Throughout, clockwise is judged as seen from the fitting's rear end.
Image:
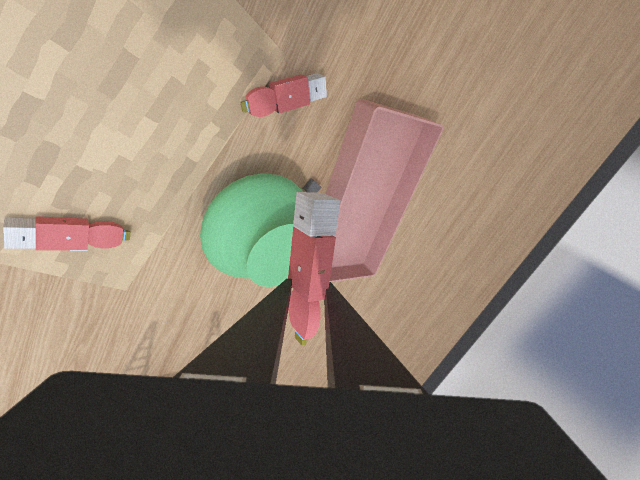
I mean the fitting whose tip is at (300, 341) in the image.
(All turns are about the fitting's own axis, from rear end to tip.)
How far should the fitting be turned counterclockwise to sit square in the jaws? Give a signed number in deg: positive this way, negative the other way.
-30

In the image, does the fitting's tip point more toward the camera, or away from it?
away
